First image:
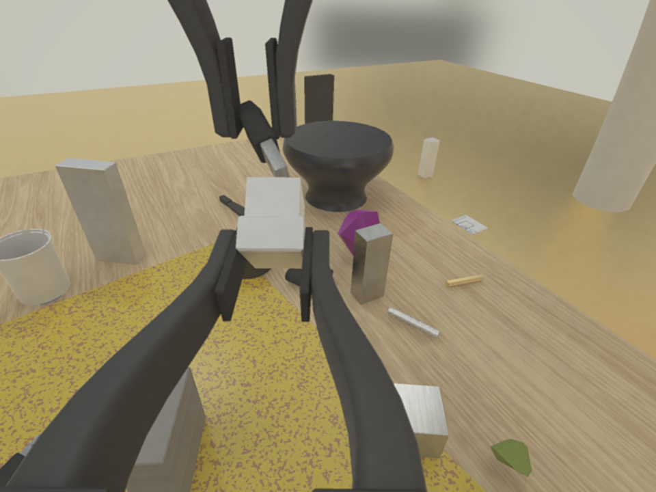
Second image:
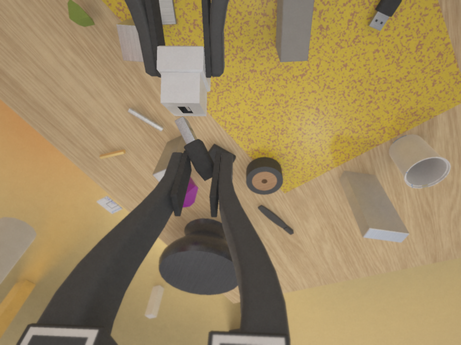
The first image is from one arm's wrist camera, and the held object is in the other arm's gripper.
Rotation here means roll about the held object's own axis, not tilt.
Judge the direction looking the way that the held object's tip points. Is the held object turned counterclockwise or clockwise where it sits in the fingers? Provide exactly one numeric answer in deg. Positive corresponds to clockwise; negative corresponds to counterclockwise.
+1

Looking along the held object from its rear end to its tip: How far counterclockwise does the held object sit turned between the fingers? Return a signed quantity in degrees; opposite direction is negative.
-1
